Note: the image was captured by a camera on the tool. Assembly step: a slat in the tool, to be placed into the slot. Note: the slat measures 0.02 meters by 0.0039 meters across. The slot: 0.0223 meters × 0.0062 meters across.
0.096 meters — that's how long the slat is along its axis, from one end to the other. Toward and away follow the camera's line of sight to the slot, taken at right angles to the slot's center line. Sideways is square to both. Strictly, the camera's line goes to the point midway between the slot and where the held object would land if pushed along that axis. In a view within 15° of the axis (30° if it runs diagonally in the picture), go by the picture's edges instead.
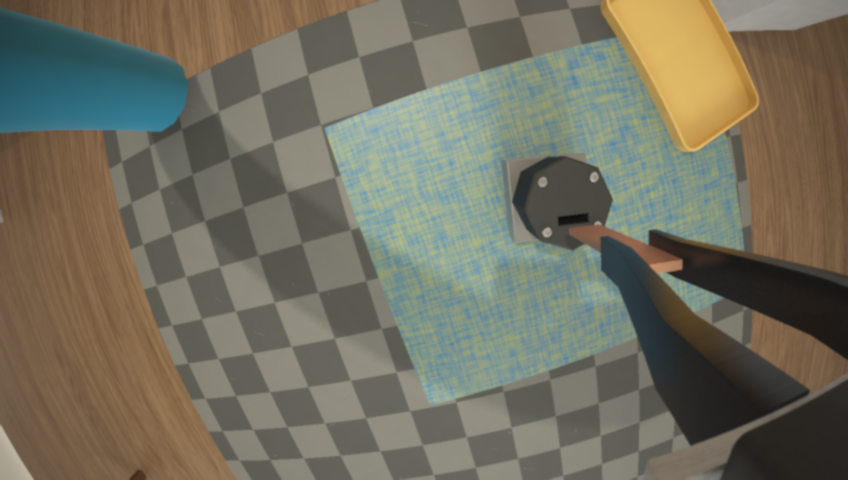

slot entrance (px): [573, 219]
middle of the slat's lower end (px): [584, 229]
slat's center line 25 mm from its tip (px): [598, 236]
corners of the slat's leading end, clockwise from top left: [568, 227], [599, 224], [599, 230], [569, 234]
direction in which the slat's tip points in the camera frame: [0.07, -0.18, 0.98]
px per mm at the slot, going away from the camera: 1.3
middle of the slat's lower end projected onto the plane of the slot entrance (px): [566, 220]
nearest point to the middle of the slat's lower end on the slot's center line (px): [592, 228]
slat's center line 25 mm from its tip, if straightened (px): [599, 237]
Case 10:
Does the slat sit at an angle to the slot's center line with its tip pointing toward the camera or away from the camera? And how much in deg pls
1° away
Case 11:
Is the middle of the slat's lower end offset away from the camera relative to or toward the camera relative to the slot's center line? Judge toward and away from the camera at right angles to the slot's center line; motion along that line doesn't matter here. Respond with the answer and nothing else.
toward
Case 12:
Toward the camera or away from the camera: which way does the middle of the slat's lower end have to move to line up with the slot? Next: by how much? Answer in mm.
4.2 mm away
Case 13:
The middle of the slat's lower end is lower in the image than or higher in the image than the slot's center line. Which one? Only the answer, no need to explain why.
lower
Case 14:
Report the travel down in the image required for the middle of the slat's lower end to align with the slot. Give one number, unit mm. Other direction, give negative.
-2.6
